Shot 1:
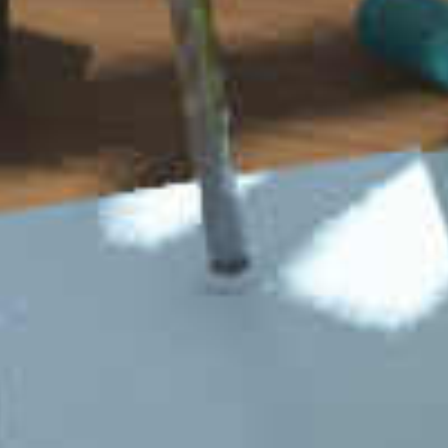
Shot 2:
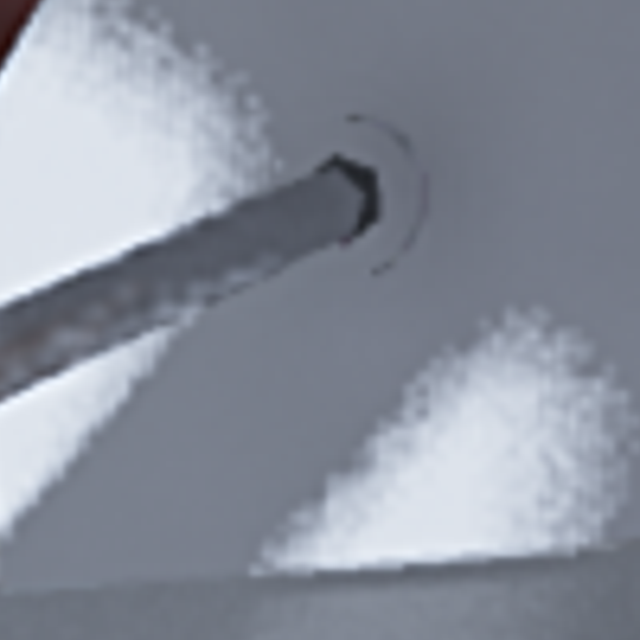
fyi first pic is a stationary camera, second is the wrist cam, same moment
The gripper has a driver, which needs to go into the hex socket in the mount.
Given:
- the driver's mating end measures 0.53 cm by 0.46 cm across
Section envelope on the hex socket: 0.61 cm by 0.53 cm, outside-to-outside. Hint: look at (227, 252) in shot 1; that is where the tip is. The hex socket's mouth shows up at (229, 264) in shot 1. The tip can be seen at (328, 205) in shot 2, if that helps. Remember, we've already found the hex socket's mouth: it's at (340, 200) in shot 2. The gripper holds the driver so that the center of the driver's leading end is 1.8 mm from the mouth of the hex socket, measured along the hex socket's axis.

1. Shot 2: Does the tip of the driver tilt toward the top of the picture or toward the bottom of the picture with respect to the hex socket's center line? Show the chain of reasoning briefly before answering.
Tip at (328, 205)
30 mm back along its center line: (107, 305)
If it were straight, that would be at (108, 268)
The difference has a component of 35.2 px toward the bottom of the picture
At about 16.8 px/mm, that's 35.2 / 16.8 = 2.1 mm
Its rear end leans asin(2.1 / 30) = 4° that way, so its tip points toward the top of the picture
So: up
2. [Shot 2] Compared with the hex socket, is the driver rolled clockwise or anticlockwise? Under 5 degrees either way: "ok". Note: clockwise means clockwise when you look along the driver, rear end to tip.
clockwise
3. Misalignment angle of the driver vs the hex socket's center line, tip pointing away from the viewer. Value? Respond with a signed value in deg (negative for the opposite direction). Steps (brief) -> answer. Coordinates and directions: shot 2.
If it were straight, the driver would be seen about 25° from end-on
It's seen about 26° from end-on
Its rear end leans 26 - 25 = 1° away from the viewer, so its tip points toward the viewer
So: -1
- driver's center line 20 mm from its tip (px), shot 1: (207, 119)
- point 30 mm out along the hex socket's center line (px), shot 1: (198, 70)
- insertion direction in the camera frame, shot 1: [0.00, 0.76, 0.65]
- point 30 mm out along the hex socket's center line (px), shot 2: (122, 262)
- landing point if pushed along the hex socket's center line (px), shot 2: (340, 202)
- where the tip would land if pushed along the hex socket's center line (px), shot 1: (229, 264)
